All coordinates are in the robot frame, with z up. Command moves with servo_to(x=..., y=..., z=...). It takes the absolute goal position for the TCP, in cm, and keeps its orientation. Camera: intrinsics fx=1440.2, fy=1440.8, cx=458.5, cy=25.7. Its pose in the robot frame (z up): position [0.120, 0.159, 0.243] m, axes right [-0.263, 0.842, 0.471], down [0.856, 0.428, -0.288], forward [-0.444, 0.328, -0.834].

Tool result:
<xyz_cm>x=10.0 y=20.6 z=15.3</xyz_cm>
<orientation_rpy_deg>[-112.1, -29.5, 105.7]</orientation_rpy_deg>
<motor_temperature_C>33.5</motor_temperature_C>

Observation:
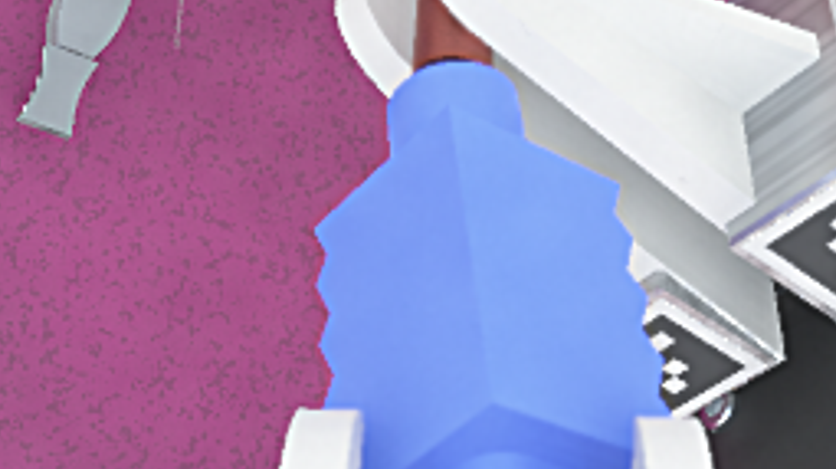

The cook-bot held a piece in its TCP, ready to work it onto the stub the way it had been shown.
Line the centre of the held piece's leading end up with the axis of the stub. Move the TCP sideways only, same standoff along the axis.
servo_to(x=10.0, y=20.6, z=15.3)
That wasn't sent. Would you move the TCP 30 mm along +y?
servo_to(x=10.0, y=23.6, z=15.3)
